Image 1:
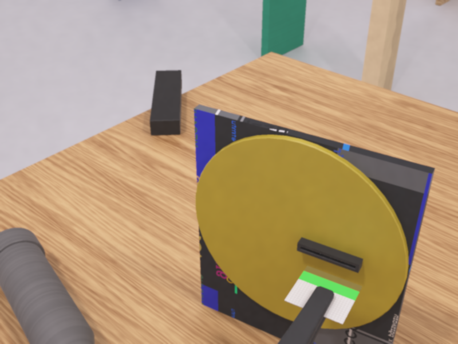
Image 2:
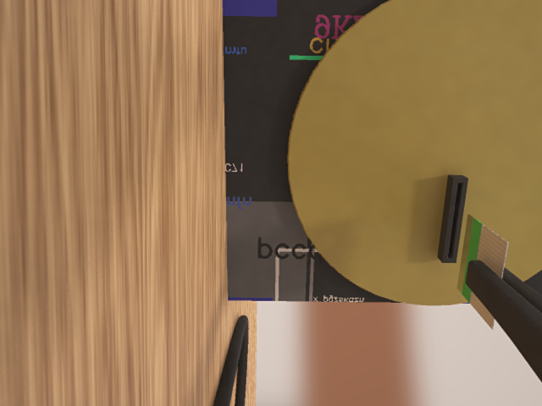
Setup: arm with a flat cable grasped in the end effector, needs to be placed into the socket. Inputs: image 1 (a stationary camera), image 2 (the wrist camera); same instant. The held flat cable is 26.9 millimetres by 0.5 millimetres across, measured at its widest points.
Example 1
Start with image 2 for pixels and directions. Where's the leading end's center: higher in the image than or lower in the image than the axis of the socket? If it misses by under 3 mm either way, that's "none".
Lower
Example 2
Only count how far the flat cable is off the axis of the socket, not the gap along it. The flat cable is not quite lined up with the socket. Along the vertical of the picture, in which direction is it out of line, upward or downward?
Downward
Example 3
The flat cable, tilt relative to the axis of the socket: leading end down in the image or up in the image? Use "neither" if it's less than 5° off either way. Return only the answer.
neither
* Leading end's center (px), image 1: [334, 276]
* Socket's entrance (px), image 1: [327, 257]
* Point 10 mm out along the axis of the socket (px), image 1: [319, 270]
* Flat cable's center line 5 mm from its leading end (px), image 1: [330, 282]
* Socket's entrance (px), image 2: [454, 221]
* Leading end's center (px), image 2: [462, 252]
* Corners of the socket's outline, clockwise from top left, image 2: [458, 183], [462, 183], [451, 258], [447, 258]
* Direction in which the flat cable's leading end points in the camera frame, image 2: [0.00, -0.28, 0.96]
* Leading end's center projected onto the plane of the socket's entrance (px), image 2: [451, 241]
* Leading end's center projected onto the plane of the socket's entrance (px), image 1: [341, 263]
